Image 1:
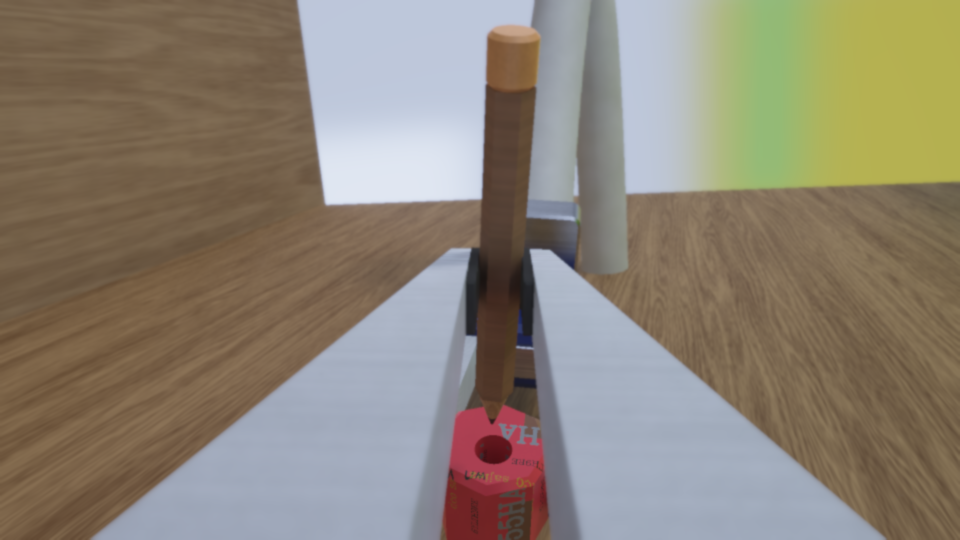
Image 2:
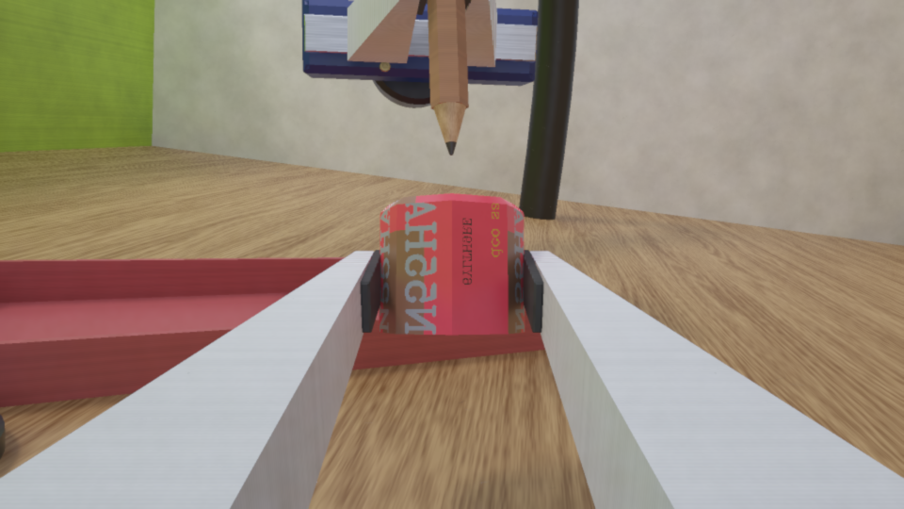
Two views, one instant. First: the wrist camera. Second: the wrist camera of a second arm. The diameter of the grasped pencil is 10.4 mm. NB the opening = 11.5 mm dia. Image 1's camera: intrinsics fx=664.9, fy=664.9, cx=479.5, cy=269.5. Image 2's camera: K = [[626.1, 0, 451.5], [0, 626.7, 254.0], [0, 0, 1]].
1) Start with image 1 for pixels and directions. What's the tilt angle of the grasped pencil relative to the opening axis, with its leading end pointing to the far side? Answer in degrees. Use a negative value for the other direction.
1
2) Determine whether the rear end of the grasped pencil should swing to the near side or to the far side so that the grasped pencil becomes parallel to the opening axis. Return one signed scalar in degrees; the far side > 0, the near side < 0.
1
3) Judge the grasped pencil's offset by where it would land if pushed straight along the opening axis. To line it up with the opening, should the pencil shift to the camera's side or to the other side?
the other side
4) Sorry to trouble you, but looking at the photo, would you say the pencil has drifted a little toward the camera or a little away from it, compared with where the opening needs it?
toward
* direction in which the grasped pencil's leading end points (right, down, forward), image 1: [-0.03, 0.83, 0.56]
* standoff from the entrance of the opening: 14.9 mm
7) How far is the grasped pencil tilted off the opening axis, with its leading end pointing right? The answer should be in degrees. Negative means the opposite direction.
-2
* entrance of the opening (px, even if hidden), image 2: [451, 207]
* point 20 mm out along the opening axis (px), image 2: [451, 132]
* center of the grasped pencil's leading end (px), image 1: [491, 423]
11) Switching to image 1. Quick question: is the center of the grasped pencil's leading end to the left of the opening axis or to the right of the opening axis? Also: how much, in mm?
0.5 mm left
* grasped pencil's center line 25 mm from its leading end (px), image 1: [495, 356]
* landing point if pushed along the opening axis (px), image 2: [451, 209]
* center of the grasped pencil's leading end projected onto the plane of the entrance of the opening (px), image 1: [491, 459]
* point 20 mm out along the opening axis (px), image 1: [494, 400]
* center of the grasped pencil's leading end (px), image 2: [451, 154]
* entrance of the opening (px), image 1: [493, 449]
